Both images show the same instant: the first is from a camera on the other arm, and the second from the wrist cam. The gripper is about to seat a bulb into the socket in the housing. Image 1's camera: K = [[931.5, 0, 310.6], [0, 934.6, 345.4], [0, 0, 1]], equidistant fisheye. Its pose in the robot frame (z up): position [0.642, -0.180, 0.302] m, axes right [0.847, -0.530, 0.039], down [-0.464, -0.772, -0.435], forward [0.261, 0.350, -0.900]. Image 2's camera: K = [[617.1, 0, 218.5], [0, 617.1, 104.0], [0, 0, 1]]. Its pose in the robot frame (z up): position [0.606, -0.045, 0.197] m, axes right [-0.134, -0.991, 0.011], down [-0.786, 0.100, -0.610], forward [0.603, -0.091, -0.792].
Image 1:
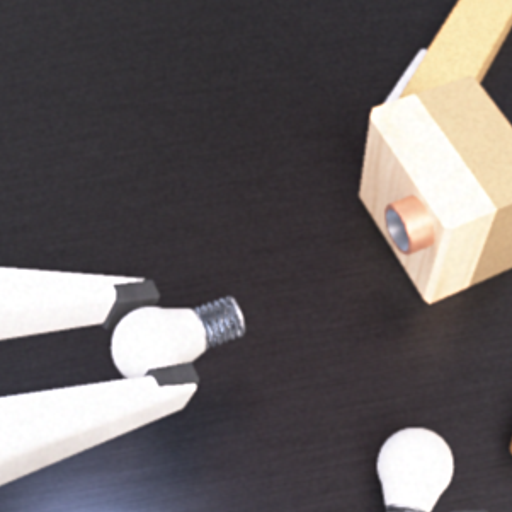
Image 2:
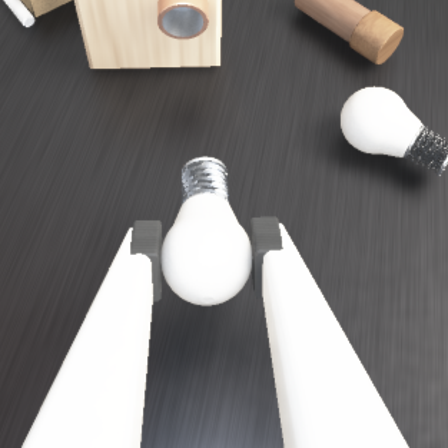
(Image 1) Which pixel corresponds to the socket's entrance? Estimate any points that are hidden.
(397, 230)
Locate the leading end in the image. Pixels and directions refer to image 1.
(236, 315)
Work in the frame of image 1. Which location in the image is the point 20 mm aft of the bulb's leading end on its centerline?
(179, 336)
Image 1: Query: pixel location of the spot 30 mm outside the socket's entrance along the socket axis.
(318, 262)
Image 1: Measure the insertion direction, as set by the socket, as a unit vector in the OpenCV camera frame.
[0.89, -0.39, 0.23]
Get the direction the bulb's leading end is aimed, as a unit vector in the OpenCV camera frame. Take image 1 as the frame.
[0.89, -0.34, 0.32]
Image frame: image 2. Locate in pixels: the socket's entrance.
(182, 22)
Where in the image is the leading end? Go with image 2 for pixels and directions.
(204, 170)
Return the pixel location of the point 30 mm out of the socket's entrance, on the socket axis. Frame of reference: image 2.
(183, 86)
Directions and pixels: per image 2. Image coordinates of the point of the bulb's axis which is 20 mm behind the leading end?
(205, 226)
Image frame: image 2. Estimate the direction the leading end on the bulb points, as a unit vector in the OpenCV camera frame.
[-0.04, -0.72, 0.69]
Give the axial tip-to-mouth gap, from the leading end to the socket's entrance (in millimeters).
63
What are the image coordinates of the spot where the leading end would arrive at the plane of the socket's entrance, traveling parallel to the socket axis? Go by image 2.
(199, 22)
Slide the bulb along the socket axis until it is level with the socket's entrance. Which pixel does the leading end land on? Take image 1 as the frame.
(406, 244)
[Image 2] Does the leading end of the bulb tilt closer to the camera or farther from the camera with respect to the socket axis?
farther
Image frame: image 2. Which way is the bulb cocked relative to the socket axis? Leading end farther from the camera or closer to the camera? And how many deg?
6° farther
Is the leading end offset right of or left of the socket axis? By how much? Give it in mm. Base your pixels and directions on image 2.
6 mm right
